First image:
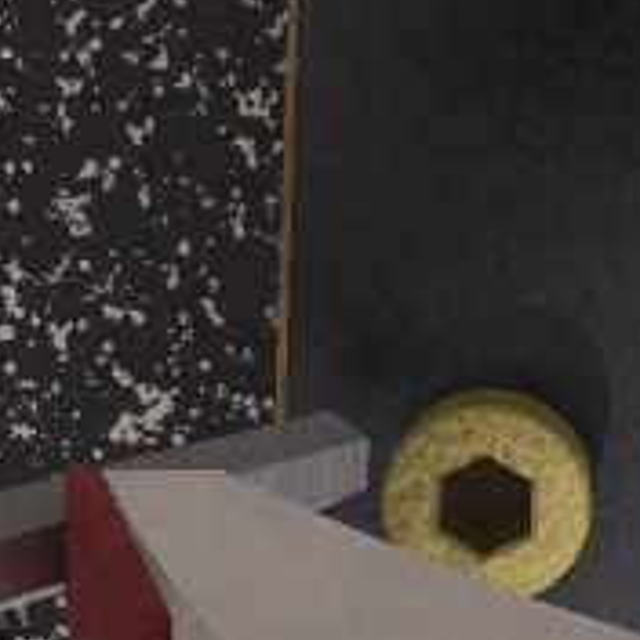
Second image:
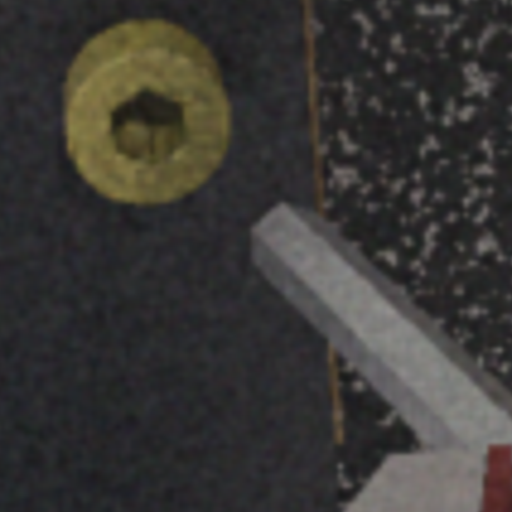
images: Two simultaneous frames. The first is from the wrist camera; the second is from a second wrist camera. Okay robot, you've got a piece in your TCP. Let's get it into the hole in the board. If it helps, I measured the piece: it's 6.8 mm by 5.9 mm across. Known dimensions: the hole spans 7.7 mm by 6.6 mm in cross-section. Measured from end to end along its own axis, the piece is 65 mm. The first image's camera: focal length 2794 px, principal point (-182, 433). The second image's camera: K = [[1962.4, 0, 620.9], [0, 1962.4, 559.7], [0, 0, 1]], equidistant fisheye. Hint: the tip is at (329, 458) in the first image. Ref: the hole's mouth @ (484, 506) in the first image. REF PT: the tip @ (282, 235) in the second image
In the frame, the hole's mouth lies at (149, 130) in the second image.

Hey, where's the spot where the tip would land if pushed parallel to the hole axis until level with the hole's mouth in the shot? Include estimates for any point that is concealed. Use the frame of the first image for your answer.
(348, 427)

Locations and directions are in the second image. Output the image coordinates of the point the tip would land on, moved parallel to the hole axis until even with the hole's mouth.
(263, 171)

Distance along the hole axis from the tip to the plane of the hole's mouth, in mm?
14.6 mm

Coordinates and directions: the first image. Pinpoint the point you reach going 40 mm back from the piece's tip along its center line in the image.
(67, 532)

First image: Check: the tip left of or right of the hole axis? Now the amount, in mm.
left, 10.0 mm

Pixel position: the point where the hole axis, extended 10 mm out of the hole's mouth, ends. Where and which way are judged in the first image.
(478, 531)

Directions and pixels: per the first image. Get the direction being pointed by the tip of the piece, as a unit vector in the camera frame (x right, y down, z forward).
[0.53, -0.10, 0.84]

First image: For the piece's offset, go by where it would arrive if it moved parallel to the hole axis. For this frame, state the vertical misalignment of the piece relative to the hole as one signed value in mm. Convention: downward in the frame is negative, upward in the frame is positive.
+5.5 mm

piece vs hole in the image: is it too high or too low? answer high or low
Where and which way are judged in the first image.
high

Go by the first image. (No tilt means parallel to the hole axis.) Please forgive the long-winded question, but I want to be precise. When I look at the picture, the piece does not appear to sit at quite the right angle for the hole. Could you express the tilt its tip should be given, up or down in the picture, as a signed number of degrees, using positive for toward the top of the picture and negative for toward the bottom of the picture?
+2°

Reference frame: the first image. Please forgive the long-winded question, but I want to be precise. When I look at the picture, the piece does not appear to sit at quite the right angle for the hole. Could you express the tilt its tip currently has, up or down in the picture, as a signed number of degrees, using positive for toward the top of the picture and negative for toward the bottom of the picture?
-2°

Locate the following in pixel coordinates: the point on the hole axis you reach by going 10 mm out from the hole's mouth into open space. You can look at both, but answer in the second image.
(155, 172)

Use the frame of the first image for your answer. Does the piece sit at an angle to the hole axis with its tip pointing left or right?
right

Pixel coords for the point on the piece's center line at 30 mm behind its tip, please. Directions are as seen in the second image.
(445, 395)

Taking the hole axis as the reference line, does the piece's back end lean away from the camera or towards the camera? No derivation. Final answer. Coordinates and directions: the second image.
away
